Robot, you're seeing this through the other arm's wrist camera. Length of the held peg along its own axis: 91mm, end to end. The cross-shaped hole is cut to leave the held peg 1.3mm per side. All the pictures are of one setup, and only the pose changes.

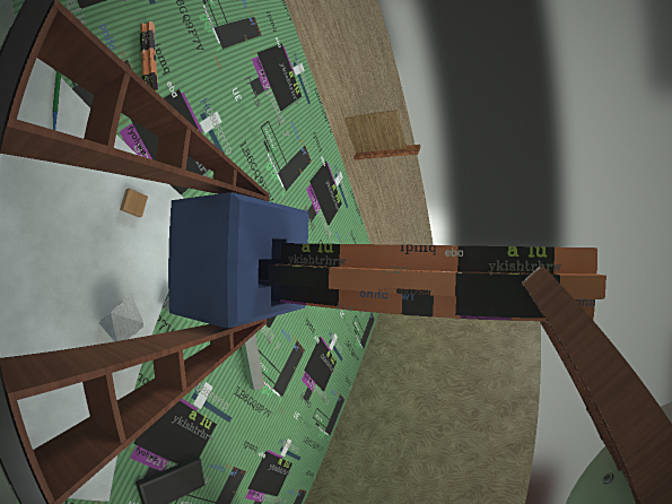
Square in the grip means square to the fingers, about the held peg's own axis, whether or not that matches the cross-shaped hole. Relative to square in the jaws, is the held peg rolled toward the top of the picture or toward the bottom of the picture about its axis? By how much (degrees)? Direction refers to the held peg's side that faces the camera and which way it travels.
0°

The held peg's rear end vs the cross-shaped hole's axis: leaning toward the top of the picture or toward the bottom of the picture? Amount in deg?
0°

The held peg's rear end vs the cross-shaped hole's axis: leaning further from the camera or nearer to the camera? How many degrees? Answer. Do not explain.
0°

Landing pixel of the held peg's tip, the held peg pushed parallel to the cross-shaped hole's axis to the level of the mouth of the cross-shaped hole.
(279, 272)

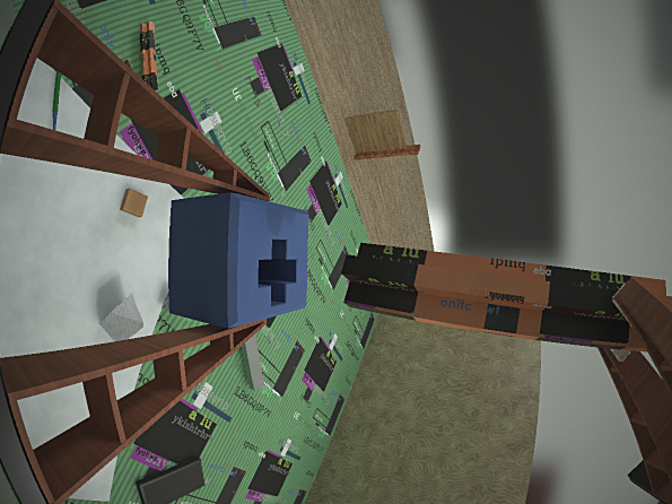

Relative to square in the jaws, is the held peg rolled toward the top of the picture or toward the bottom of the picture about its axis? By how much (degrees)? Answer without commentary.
3° up

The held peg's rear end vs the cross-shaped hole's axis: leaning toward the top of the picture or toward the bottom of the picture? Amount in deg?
6° down

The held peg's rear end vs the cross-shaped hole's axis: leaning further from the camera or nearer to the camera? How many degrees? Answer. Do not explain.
3° nearer

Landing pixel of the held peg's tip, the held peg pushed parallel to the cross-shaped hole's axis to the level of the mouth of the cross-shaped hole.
(283, 270)

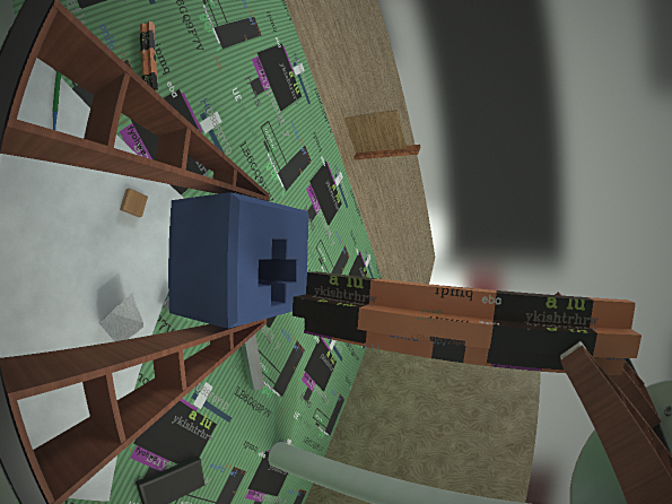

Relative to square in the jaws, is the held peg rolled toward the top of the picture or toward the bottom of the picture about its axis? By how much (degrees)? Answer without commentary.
21° up

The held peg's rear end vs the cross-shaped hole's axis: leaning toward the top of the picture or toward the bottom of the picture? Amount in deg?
3° down

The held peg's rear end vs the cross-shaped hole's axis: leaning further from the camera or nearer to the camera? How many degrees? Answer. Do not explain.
2° nearer

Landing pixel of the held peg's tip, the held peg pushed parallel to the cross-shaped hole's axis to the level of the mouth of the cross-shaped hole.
(277, 298)

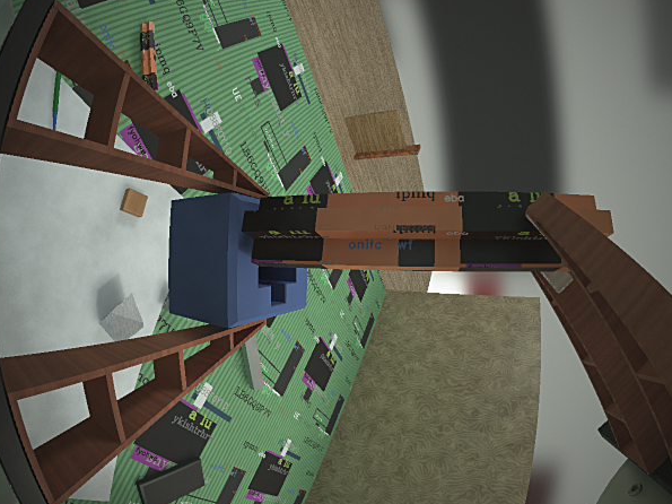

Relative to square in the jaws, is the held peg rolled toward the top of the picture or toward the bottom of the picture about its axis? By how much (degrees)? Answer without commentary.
0°

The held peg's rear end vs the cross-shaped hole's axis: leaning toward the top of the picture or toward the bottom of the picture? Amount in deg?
1° up

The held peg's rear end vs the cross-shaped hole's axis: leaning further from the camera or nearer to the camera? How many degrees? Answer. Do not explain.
8° further

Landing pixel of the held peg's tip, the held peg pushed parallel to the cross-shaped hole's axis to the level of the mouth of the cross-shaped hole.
(251, 231)

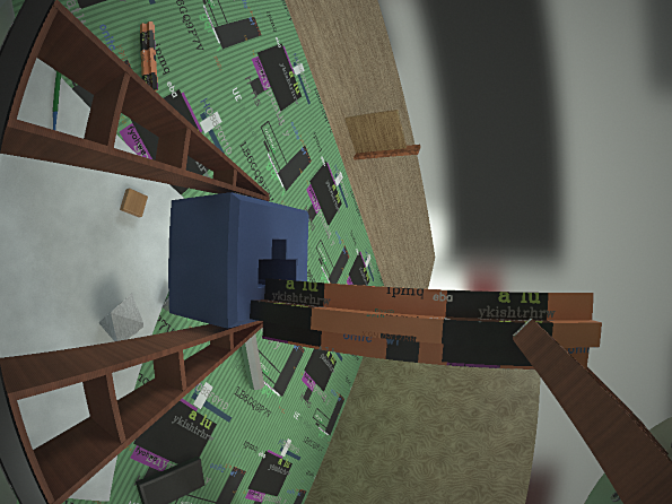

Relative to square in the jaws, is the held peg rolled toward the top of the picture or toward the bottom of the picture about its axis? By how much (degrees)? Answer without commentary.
6° up

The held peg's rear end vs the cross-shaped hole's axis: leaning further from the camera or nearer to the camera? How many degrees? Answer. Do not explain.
1° further

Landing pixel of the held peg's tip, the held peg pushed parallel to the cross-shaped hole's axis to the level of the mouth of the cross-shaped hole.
(268, 308)

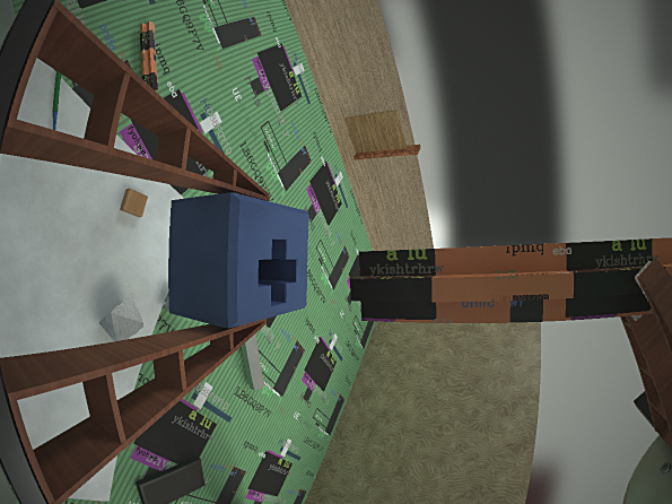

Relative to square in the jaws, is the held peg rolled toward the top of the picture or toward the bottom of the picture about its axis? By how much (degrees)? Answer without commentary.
0°

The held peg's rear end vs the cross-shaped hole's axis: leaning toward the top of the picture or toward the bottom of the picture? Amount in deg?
3° up

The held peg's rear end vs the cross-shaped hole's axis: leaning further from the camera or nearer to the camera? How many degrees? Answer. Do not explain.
1° nearer

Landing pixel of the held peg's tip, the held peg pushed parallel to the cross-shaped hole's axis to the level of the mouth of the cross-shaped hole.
(273, 278)
